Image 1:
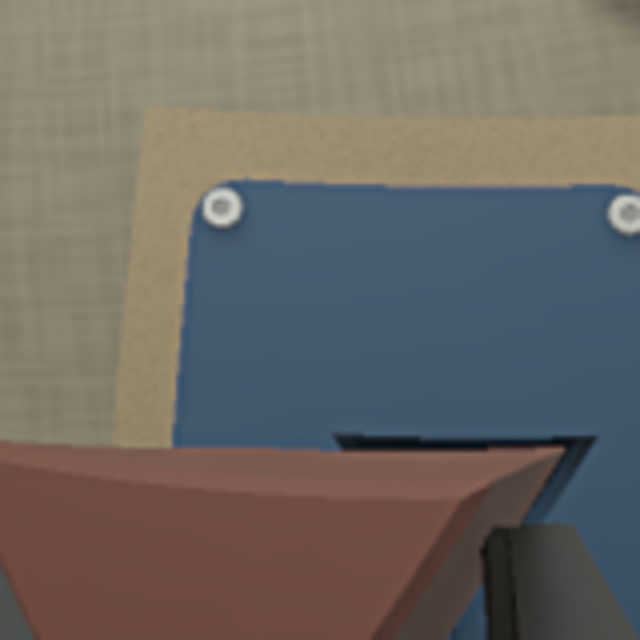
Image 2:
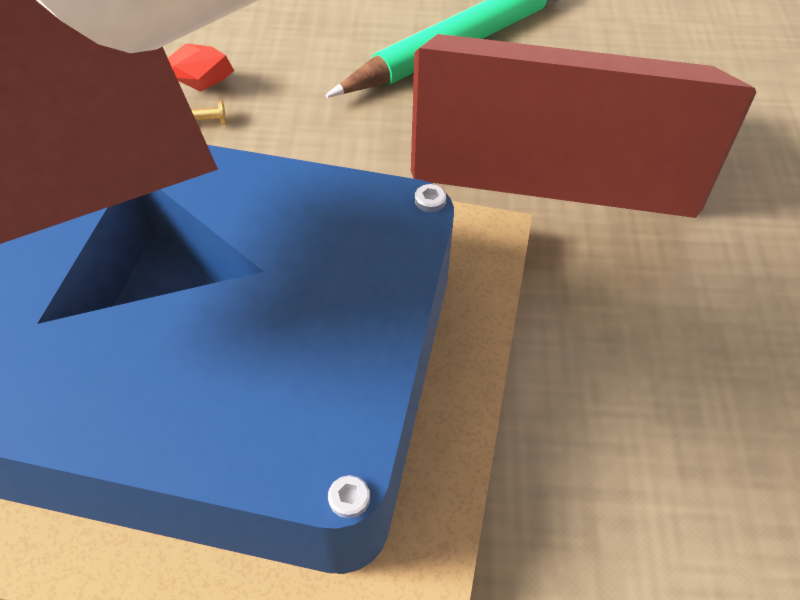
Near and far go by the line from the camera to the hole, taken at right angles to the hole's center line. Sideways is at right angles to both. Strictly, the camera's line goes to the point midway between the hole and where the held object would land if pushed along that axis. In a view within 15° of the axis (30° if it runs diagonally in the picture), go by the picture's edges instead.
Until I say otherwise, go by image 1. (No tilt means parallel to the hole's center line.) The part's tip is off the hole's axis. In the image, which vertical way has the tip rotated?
Down
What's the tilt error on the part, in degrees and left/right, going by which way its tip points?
9° right
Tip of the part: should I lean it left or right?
Left.
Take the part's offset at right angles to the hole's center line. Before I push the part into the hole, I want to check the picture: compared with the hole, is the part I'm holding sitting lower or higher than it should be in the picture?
higher
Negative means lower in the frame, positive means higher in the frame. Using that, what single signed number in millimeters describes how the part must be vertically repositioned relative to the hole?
-0.8 mm
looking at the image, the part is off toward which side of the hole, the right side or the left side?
the left side
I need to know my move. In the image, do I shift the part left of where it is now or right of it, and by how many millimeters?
Right of it, 7.3 mm
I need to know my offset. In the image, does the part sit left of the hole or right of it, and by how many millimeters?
Left of it, 7.3 mm
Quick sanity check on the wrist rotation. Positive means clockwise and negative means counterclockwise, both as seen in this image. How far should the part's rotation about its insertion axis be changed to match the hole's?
3°
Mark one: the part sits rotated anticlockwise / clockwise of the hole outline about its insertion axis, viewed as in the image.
anticlockwise
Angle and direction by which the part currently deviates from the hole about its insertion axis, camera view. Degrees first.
3° counterclockwise
